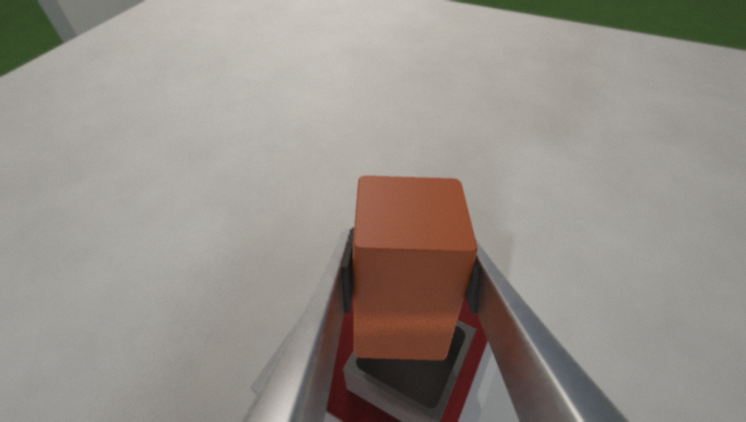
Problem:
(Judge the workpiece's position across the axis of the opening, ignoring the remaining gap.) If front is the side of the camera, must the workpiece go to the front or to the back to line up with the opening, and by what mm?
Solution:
To the front, 3.8 mm.
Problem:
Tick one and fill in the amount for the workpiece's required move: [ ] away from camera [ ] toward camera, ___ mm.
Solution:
Toward camera, 3.8 mm
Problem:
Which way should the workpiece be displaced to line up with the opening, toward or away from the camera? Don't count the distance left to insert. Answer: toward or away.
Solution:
toward
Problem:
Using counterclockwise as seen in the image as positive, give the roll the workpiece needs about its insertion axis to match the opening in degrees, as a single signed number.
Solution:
-28
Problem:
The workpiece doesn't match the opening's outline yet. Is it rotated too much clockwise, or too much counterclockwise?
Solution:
It's rotated too much counterclockwise.
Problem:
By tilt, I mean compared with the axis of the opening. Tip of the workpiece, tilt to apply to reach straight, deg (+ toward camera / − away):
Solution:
-9°
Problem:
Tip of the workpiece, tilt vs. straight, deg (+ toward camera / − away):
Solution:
9°
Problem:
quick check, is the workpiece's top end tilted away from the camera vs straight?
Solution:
yes
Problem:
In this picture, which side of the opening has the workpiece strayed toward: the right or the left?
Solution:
It has strayed toward the left.
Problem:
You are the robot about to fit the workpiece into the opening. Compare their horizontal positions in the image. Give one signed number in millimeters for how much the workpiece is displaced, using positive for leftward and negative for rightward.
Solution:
+7.2 mm
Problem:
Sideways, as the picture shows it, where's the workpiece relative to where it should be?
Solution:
Too far left
